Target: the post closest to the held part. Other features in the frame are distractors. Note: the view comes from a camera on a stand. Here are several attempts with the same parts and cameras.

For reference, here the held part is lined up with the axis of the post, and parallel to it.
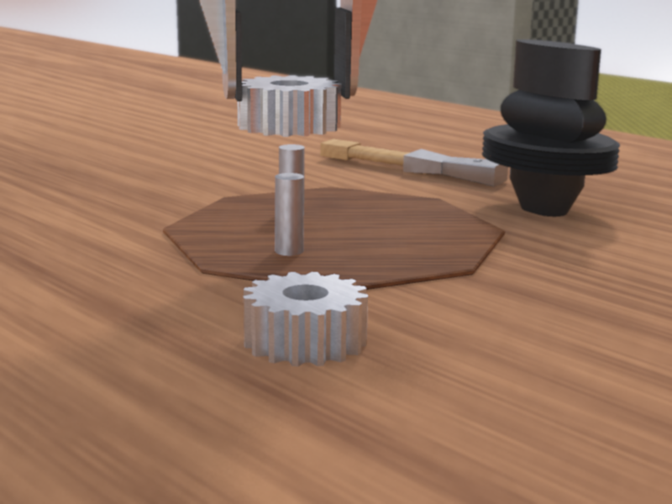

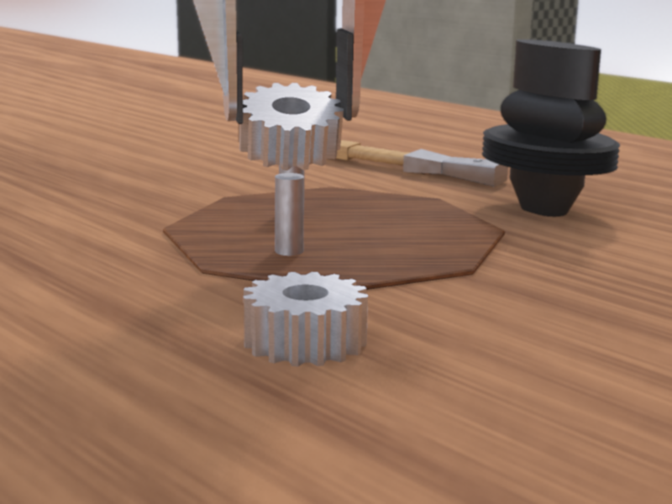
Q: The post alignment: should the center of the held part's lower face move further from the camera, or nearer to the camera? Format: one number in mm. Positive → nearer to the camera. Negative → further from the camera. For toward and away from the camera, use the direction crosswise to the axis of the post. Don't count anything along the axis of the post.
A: -1.1

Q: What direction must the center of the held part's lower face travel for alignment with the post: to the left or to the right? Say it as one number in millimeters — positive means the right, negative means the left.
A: 0.0

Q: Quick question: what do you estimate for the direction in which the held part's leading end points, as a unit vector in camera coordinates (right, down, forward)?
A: [-0.07, 0.82, 0.57]
